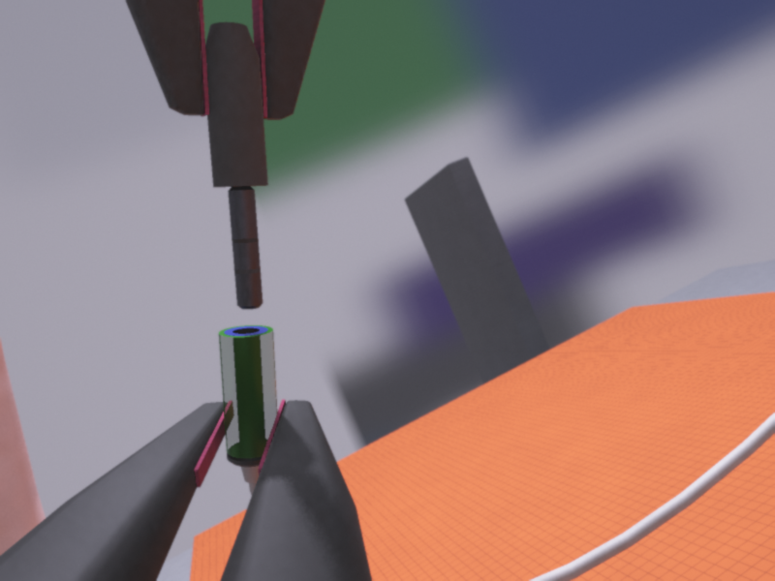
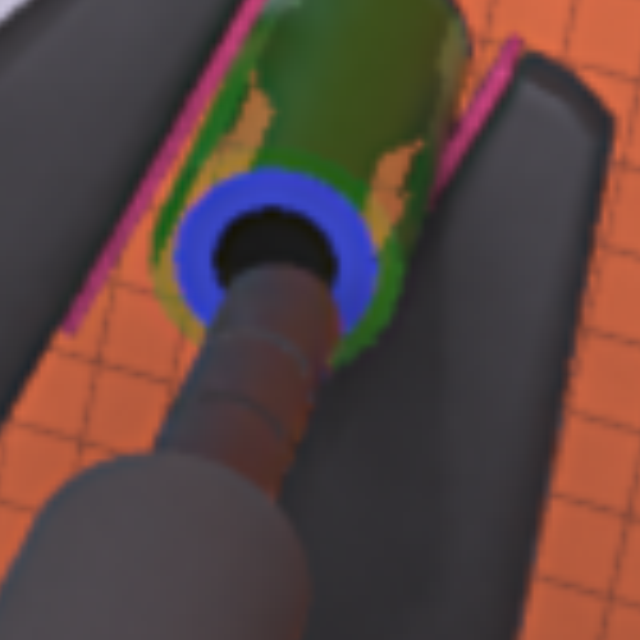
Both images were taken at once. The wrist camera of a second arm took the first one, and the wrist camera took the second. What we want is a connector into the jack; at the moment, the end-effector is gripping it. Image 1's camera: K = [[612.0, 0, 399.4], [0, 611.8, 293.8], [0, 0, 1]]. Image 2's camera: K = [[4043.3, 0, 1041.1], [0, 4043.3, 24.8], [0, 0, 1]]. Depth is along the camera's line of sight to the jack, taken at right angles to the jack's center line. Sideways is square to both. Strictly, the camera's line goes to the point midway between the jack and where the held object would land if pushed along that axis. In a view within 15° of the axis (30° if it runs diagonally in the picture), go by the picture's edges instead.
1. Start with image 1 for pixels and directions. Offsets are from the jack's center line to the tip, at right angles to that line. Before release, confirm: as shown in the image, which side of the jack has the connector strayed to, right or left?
Right
